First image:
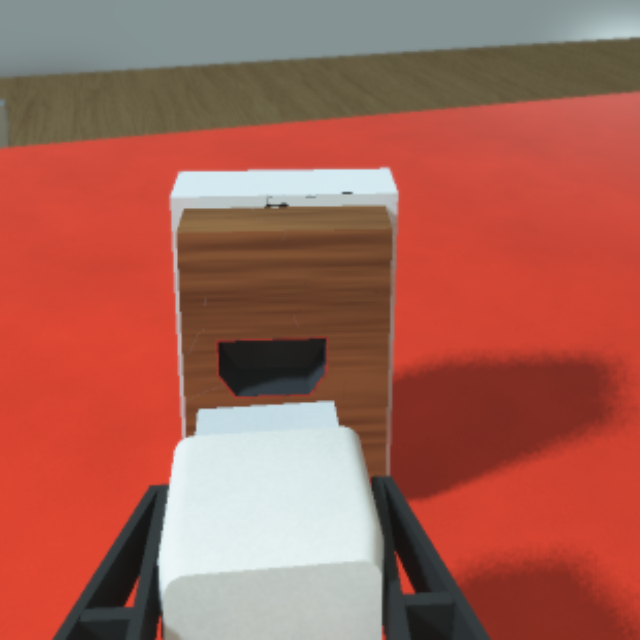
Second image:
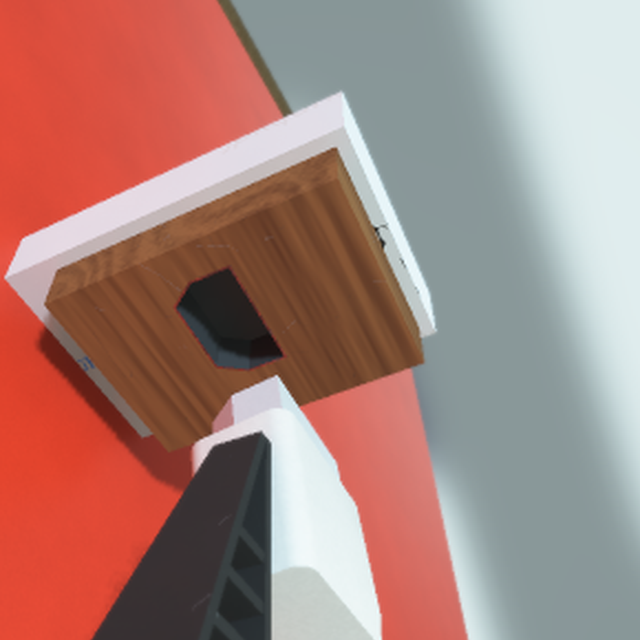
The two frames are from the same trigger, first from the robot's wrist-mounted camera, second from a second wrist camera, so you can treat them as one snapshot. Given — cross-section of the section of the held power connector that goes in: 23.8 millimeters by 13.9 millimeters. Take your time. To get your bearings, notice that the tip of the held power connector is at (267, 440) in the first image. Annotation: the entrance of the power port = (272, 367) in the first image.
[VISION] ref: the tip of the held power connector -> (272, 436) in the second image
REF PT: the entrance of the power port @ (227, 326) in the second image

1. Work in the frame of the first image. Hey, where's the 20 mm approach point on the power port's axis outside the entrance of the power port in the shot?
(271, 427)
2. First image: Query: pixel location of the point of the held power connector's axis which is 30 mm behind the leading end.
(272, 569)
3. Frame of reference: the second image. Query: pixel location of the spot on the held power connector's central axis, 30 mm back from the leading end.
(291, 577)
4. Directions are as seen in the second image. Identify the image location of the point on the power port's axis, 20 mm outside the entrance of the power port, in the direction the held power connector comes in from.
(220, 389)
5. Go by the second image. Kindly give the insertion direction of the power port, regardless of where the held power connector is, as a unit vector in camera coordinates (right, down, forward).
[-0.02, -0.72, 0.70]
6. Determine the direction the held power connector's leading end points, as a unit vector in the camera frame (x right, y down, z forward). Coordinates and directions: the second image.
[-0.14, -0.71, 0.69]
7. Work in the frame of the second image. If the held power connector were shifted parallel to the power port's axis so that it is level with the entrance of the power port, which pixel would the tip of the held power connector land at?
(278, 305)
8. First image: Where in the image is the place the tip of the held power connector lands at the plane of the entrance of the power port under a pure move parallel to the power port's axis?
(270, 321)
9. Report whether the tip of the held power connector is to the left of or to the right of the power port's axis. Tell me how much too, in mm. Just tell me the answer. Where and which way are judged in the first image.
left, 0.7 mm
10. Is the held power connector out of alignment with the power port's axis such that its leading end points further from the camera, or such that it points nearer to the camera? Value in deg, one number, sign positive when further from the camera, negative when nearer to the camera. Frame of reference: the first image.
7
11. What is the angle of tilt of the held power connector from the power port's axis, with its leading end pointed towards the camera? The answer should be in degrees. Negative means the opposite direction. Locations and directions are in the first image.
-7
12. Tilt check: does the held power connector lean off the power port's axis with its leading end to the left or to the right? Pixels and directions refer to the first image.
left
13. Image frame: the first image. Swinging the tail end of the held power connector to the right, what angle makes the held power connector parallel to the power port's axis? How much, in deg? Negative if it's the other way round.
-2
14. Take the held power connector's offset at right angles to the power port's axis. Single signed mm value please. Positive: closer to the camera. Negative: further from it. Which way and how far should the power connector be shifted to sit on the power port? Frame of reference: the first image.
-12.0
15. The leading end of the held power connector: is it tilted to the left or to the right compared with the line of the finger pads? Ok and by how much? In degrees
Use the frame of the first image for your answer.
left, 3 deg
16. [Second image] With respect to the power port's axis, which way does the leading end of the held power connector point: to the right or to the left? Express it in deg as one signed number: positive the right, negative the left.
-7
